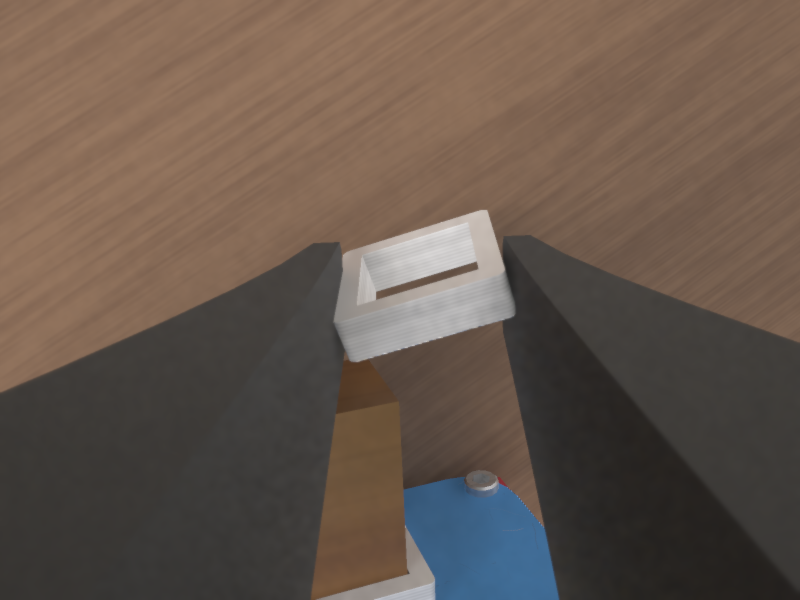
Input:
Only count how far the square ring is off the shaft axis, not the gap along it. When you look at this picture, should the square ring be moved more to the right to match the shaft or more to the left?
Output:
left
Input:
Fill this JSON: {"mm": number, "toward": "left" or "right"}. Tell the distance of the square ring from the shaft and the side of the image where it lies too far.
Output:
{"mm": 15.3, "toward": "right"}
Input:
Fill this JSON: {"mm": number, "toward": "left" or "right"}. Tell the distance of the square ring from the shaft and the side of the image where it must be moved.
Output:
{"mm": 15.3, "toward": "left"}
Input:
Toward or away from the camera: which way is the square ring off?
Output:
Away from the camera
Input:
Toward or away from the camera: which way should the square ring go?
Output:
Toward the camera
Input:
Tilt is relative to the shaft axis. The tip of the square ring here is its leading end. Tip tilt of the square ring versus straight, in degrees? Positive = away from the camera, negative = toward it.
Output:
+5°
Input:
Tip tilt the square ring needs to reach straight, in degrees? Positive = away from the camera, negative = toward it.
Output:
-5°
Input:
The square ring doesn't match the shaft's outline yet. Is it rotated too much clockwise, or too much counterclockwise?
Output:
It's rotated too much clockwise.
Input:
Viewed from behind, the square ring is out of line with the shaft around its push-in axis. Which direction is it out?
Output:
Clockwise
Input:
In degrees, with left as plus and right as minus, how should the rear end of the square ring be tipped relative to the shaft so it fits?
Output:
-16°
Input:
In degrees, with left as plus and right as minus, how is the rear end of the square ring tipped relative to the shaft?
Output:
+16°
